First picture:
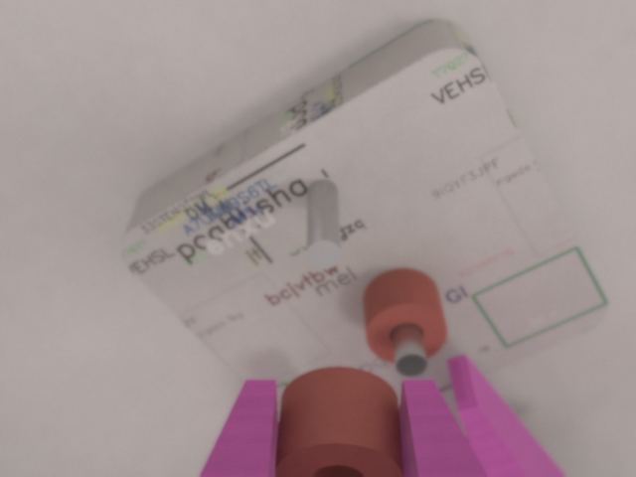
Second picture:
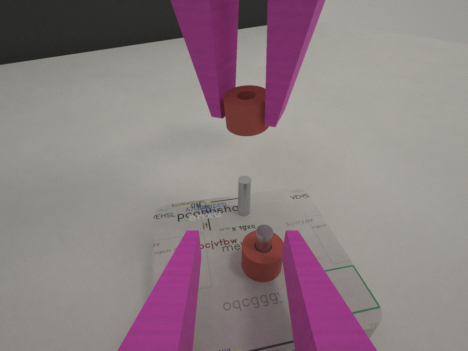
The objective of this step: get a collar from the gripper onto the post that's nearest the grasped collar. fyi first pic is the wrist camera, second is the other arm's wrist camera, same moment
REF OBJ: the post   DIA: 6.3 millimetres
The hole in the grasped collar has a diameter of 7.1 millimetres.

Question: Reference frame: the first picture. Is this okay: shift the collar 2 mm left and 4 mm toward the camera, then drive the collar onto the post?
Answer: Not yet. Swing the collar's back end 3° right and 6° toward the camera, pivoting on its leading end. Then make that move, and slide it straight on.
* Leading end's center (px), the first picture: (339, 402)
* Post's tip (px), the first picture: (324, 255)
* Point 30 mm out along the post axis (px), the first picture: (326, 378)
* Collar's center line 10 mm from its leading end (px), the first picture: (338, 463)
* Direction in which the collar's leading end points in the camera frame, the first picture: [0.04, -0.66, 0.75]
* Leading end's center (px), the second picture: (247, 124)
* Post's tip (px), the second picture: (244, 179)
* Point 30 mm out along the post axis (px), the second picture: (246, 121)
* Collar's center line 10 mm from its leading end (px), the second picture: (246, 101)
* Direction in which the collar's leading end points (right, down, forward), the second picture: [0.08, 0.74, 0.66]
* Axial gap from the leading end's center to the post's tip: 31 mm
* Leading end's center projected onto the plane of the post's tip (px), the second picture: (245, 185)
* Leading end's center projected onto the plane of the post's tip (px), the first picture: (334, 272)
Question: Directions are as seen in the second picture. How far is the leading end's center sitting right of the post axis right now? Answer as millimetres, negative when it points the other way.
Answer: 1
